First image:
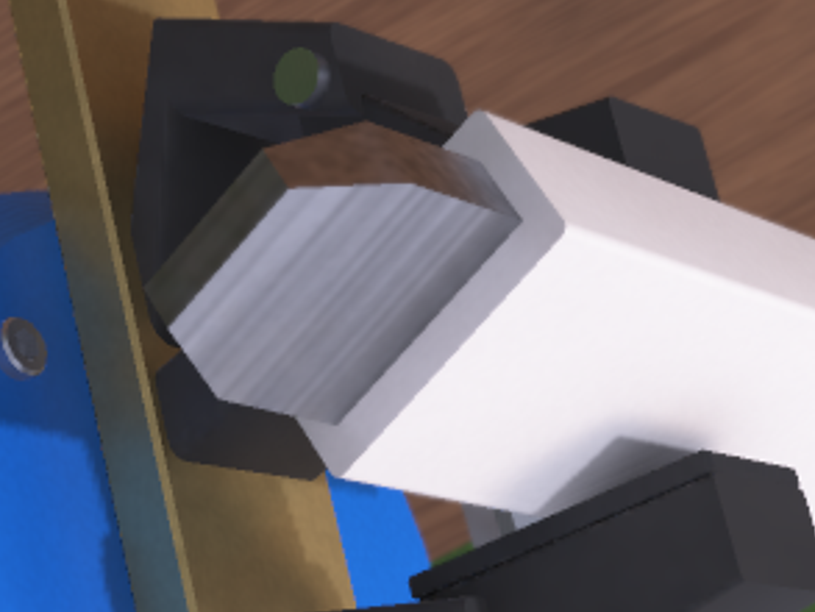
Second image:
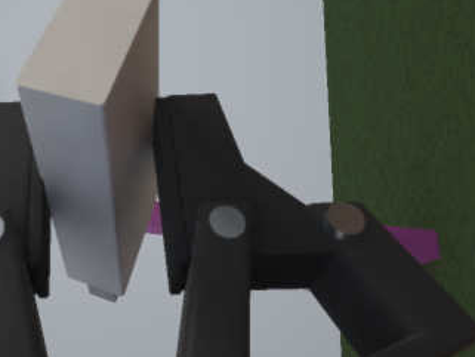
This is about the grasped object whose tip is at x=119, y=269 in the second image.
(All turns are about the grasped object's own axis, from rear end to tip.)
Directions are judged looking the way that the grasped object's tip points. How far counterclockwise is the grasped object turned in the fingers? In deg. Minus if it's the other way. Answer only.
-22.1
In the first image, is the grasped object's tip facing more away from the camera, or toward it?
toward
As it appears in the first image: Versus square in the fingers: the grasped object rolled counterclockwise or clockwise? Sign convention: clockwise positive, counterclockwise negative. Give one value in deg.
-22.1
